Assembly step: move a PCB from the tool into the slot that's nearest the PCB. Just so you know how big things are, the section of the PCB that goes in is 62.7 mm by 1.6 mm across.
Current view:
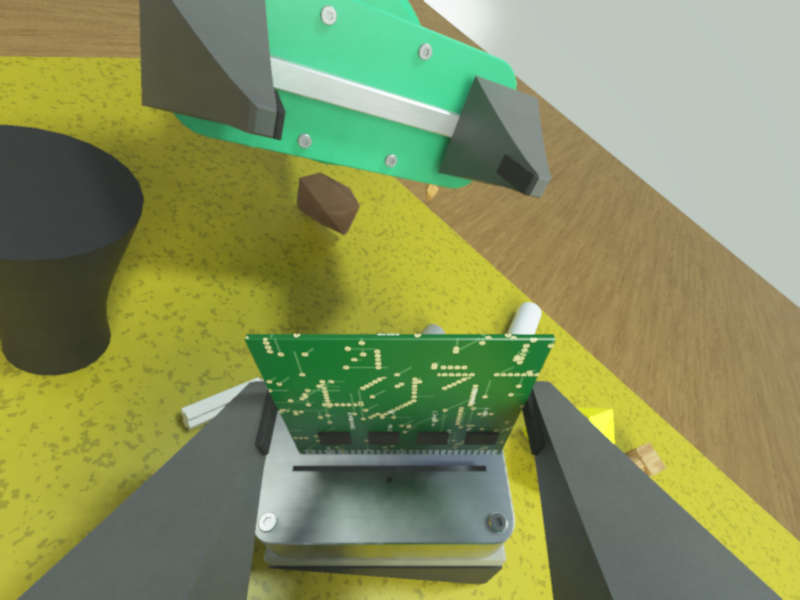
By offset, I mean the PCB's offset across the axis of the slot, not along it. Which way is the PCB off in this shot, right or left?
It's off to the right.

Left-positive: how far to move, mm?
3.5 mm

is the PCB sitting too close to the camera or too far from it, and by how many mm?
too far from the camera, 2.1 mm

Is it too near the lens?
No
